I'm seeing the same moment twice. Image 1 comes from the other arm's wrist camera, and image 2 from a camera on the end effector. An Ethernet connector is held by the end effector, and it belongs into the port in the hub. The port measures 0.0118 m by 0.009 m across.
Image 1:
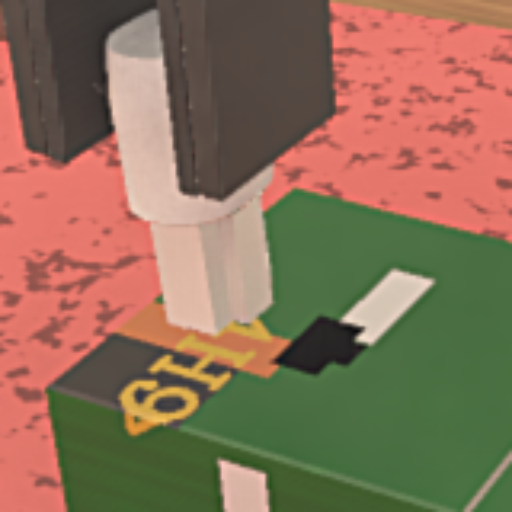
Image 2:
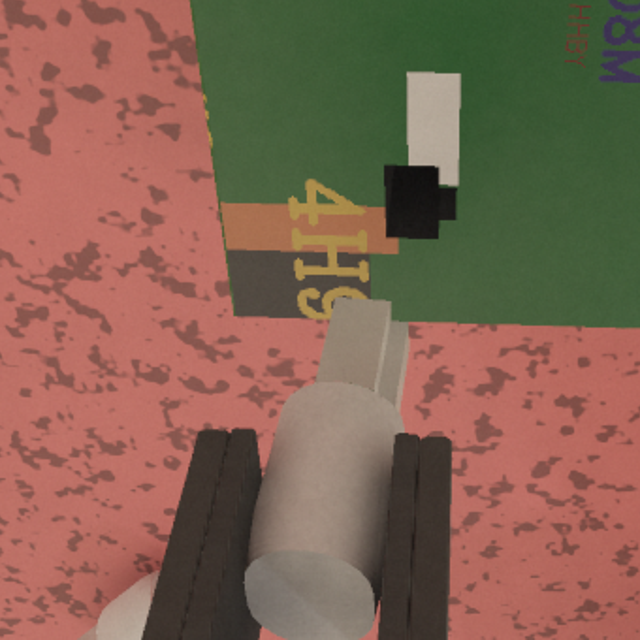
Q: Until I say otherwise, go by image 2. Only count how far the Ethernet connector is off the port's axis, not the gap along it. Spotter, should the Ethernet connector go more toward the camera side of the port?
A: Yes
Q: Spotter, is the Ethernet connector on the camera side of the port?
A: No
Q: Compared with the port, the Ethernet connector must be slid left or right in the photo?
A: Right
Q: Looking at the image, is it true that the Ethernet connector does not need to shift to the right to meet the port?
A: No
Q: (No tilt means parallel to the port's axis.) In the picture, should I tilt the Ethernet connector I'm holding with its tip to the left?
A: Yes
